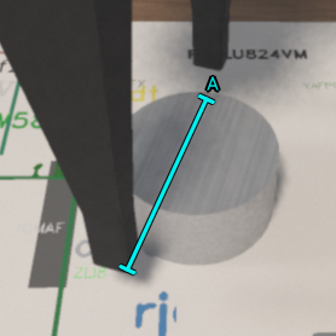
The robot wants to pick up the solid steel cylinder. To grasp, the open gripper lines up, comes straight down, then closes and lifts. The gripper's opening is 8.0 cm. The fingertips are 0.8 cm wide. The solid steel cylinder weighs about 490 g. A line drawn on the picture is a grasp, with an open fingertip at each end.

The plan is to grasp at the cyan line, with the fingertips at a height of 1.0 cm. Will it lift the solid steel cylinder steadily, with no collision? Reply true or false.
true
